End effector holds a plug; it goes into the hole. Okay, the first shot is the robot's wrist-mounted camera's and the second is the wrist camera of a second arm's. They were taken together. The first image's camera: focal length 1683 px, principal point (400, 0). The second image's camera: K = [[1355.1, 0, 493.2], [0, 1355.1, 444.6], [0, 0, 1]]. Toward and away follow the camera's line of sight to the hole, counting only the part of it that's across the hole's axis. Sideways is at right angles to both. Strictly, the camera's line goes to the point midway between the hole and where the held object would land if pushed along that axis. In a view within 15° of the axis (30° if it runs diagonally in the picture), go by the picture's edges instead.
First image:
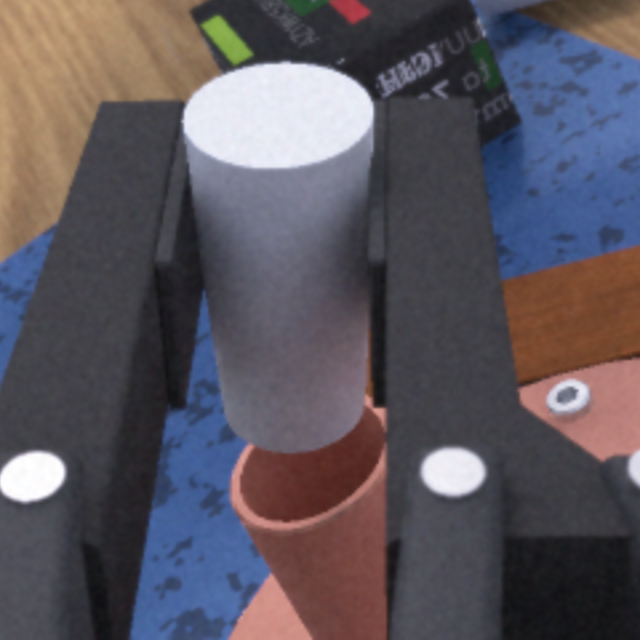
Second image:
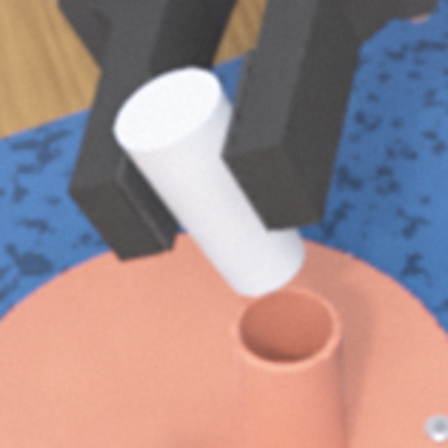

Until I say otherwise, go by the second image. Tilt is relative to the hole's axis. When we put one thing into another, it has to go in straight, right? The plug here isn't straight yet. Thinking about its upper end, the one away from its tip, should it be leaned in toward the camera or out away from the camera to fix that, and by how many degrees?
In toward the camera, 5 degrees.

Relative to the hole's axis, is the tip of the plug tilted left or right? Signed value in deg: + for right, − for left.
20

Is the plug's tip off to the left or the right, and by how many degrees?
The right, 20°

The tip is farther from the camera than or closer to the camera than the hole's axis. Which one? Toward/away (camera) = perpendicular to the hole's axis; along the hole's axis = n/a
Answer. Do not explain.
Farther

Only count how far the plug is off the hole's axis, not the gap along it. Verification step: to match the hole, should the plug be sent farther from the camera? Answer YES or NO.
NO
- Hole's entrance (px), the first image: (311, 458)
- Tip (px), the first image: (294, 401)
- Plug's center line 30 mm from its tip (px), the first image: (281, 171)
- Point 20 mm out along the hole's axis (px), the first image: (240, 331)
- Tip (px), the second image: (266, 263)
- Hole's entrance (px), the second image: (286, 327)
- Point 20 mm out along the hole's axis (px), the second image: (278, 252)
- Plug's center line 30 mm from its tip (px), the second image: (187, 141)
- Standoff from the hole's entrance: 12.3 mm
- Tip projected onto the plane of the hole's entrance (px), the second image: (271, 308)
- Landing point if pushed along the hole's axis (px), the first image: (338, 479)
